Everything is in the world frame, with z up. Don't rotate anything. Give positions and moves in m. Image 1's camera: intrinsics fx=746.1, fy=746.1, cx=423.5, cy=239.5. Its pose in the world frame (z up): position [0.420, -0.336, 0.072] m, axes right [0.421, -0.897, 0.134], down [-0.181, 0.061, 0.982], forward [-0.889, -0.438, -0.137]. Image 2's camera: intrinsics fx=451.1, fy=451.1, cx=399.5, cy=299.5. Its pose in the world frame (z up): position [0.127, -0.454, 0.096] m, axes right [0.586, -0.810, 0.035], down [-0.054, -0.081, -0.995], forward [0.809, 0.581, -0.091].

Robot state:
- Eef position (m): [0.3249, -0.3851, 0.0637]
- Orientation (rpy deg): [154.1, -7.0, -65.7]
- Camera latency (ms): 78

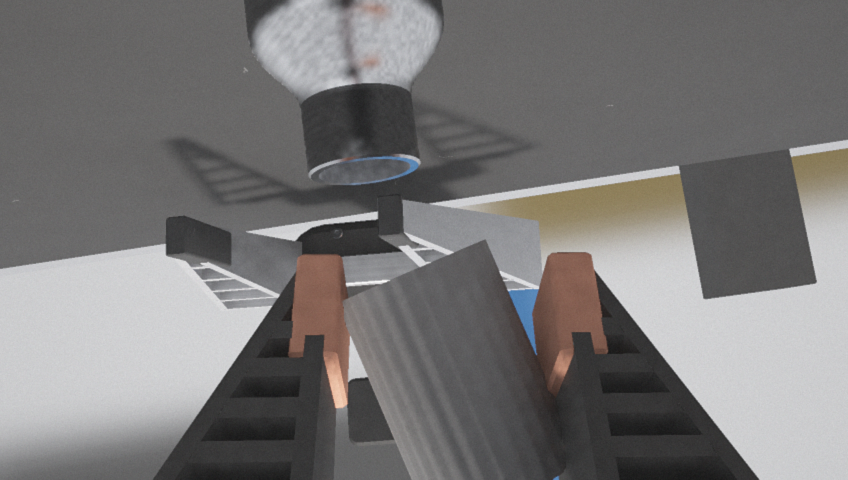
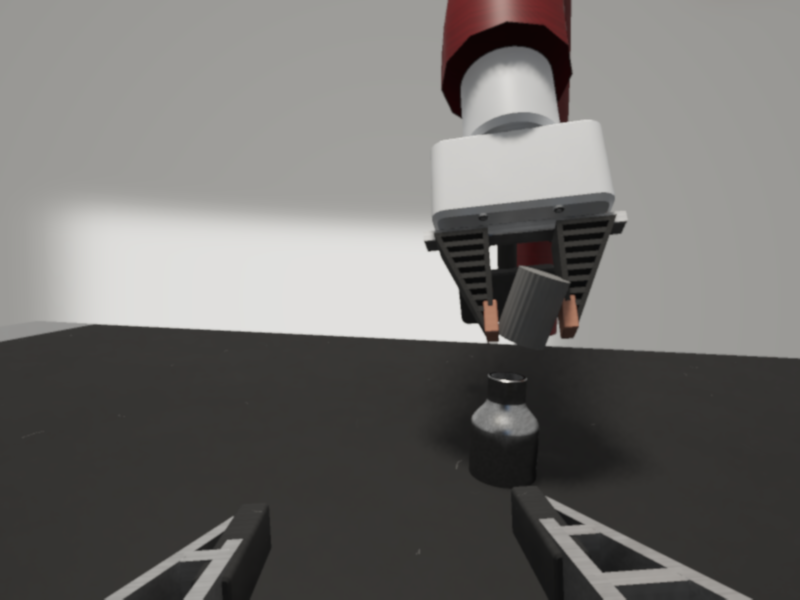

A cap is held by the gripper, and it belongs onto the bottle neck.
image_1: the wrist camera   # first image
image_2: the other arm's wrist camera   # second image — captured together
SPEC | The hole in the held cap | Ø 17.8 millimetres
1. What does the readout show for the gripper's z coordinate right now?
0.0637 m

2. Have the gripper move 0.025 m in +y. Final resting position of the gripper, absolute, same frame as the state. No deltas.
[0.3249, -0.3601, 0.0637]
